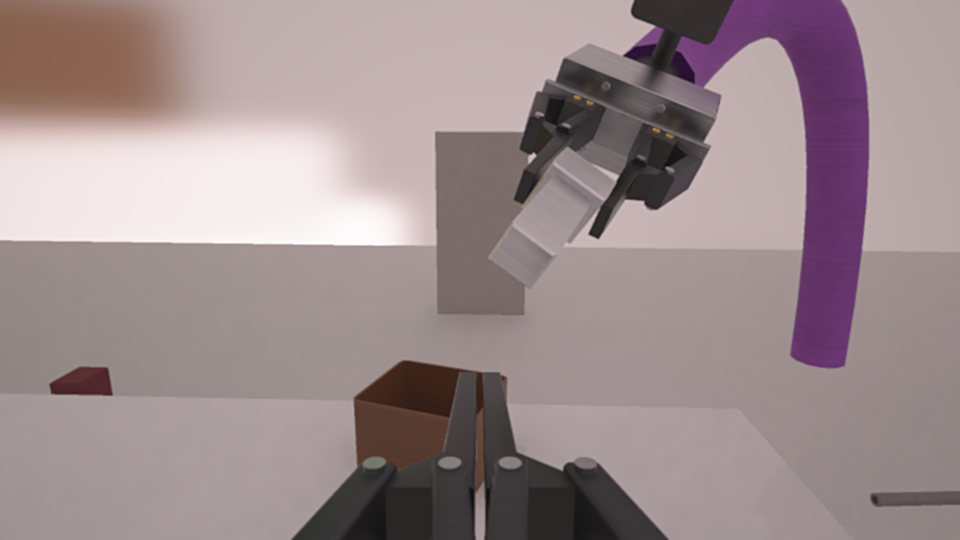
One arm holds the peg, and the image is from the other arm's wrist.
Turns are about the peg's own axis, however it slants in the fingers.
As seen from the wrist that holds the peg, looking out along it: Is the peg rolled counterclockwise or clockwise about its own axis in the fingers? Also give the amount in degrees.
counterclockwise, 13 deg
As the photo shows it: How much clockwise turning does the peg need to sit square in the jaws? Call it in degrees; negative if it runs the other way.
-13
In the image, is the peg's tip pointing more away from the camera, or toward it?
toward
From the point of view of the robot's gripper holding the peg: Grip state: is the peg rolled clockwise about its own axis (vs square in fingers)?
no
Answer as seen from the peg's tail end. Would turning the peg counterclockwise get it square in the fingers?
no
